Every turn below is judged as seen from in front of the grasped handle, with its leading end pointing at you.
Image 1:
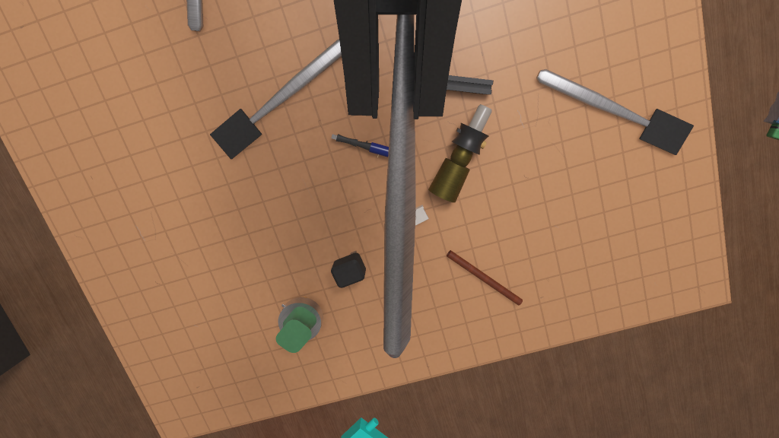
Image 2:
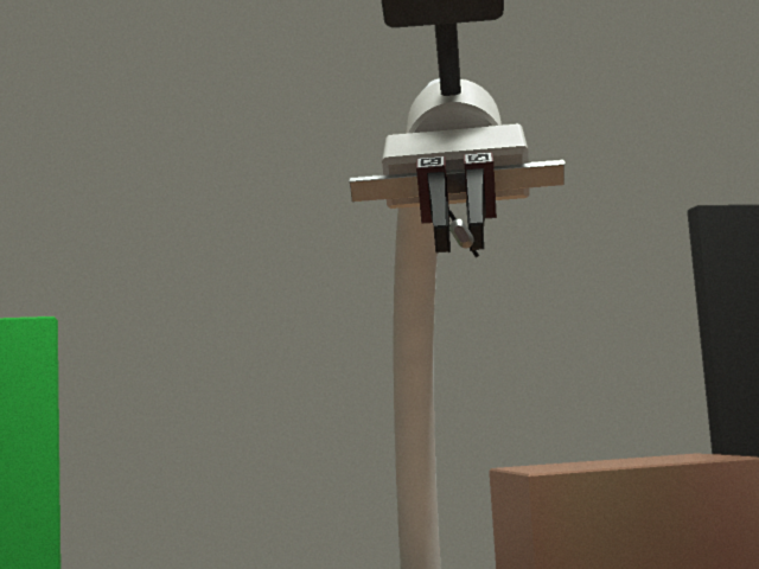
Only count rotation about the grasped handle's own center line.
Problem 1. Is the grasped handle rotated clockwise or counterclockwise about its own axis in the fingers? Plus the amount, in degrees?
counterclockwise, 28 degrees
